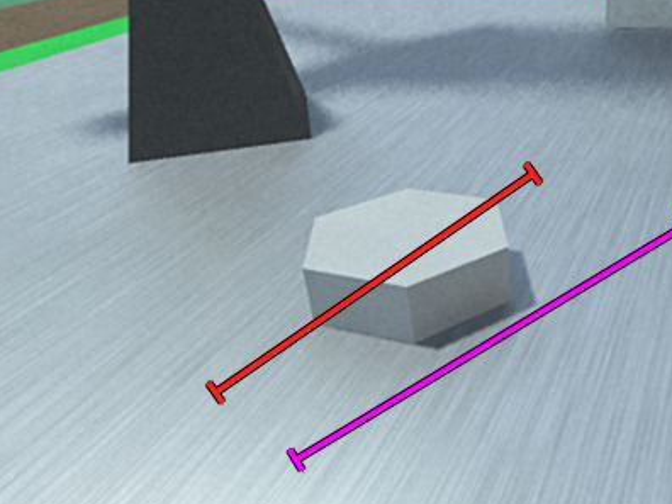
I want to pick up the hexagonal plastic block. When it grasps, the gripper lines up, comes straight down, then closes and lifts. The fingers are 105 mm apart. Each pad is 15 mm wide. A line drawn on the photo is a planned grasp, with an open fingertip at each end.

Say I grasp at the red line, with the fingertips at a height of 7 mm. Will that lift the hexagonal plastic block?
Yes
